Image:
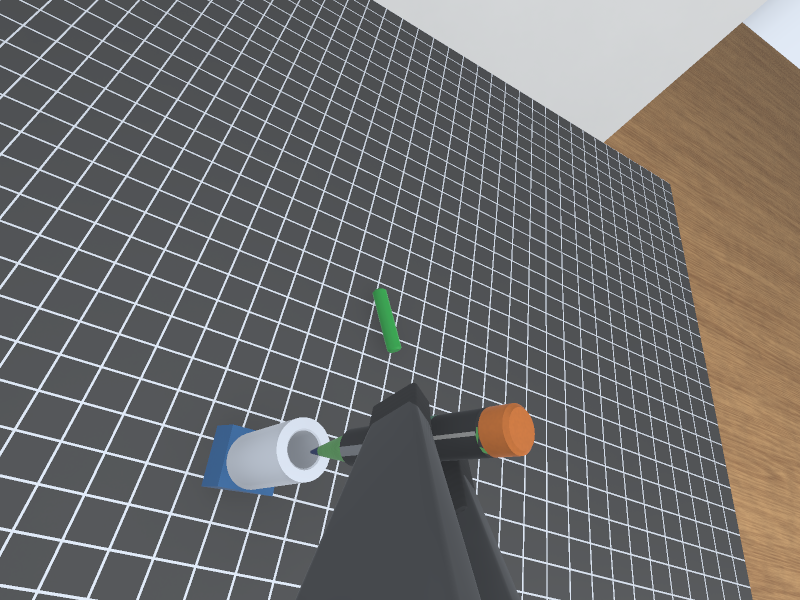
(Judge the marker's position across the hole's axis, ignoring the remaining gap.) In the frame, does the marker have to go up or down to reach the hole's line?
It has to go up in the frame.
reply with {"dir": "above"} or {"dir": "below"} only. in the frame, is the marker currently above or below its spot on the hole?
{"dir": "below"}
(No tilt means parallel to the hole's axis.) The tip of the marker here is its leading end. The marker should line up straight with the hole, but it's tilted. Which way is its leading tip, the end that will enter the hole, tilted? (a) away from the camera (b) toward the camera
a
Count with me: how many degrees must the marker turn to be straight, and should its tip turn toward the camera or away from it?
1.9 degrees, toward the camera.
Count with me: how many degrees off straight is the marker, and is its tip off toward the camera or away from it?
1.9 degrees, away from the camera.
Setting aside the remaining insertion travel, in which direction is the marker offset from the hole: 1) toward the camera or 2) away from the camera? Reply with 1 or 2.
2
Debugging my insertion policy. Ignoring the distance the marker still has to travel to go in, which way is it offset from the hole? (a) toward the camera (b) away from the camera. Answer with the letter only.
b
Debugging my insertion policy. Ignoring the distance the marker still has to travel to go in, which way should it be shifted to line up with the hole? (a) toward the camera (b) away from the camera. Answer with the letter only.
a
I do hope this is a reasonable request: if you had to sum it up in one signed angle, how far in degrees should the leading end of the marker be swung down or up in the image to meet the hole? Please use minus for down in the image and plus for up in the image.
-2.9°
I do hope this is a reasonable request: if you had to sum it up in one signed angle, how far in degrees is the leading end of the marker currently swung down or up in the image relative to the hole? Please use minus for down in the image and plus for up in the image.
+2.9°
